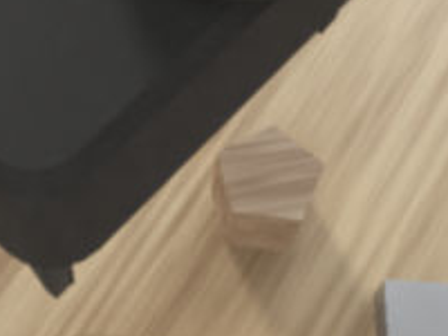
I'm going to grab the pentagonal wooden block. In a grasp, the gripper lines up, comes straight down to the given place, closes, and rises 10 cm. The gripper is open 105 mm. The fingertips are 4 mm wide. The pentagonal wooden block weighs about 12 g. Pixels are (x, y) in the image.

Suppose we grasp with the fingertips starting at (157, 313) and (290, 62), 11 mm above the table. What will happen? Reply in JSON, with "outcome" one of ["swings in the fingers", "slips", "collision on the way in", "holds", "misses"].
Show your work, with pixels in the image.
Way in: clear.
The fingers overlap it by 14 mm from their tips.
They meet a corner or a slope.
That's too steep for friction to hold.
Answer: {"outcome": "slips"}
